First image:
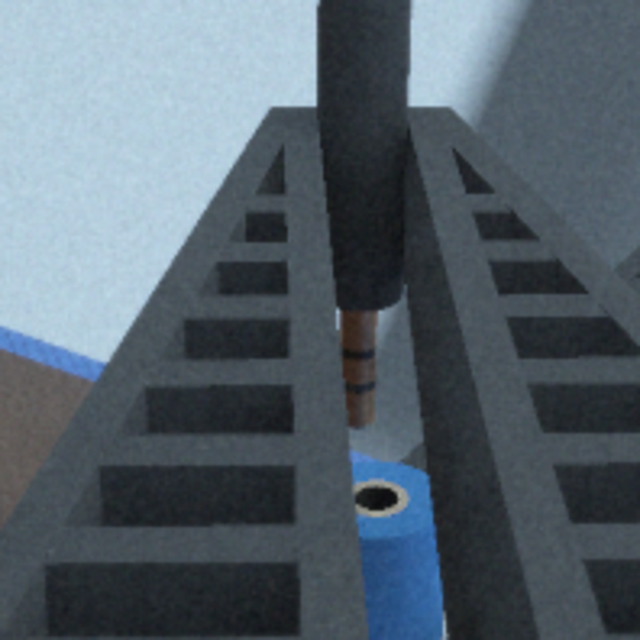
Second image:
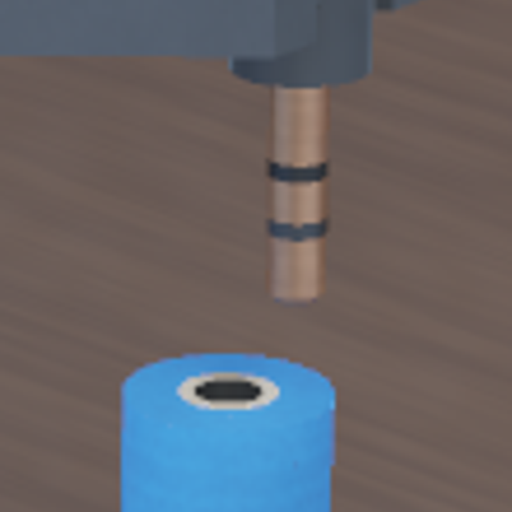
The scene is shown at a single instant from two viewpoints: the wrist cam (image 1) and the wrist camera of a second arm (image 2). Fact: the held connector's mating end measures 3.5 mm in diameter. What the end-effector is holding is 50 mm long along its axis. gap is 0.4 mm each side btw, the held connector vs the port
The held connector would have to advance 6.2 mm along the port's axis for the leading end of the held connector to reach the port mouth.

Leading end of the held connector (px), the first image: (356, 422)
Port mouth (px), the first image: (376, 498)
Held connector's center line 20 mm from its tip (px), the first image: (360, 233)
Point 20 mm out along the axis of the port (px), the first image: (376, 311)
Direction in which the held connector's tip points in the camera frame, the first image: [0.00, 0.92, 0.38]
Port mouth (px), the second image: (228, 391)
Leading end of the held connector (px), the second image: (295, 298)
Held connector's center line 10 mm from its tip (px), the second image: (298, 135)
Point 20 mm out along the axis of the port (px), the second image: (236, 67)
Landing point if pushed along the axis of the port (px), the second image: (292, 396)
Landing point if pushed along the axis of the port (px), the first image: (357, 478)

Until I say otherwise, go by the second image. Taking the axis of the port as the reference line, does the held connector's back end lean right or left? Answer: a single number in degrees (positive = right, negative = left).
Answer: -1

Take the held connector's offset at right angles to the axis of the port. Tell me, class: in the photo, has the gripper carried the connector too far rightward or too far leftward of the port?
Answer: It has carried it too far rightward.

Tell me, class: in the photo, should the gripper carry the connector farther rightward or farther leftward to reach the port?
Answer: It should carry it farther leftward.

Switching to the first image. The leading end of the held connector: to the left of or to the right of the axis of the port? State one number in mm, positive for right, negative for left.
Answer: -1.8

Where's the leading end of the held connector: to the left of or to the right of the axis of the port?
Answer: Left

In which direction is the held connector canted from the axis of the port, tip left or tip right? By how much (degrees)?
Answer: 1° left
